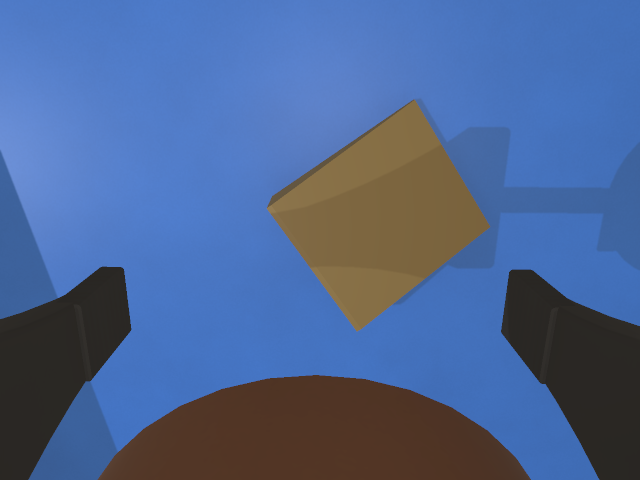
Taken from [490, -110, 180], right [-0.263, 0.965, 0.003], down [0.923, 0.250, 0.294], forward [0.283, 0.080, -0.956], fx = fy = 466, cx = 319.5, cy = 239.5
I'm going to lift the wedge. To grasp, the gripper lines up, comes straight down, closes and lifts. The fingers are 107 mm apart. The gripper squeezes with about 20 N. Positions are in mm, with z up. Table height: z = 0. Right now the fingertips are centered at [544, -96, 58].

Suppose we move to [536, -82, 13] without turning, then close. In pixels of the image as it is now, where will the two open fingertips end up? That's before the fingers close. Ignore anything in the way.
[216, 241] and [501, 243]

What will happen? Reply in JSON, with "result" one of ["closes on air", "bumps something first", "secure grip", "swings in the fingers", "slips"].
{"result": "slips"}
